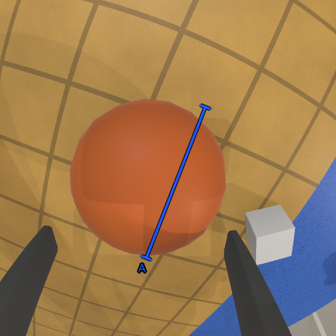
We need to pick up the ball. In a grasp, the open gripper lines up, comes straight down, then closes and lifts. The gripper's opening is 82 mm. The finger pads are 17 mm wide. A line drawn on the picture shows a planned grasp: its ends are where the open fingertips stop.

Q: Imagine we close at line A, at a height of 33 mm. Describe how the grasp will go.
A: It's held firmly, and lifts cleanly.
